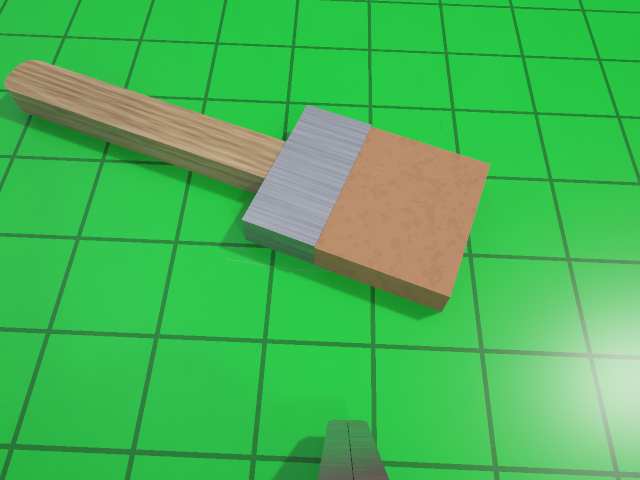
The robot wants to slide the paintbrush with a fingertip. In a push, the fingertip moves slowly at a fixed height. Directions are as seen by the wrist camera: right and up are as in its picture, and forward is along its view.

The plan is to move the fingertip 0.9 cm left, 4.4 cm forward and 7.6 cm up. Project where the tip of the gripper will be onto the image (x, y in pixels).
(315, 171)

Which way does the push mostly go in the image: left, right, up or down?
up

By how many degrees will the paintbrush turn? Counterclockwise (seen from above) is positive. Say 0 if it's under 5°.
14

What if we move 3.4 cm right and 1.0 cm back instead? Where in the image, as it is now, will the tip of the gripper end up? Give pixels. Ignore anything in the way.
(482, 441)

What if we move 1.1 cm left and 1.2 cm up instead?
(306, 385)

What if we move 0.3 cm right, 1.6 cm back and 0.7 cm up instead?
(362, 423)
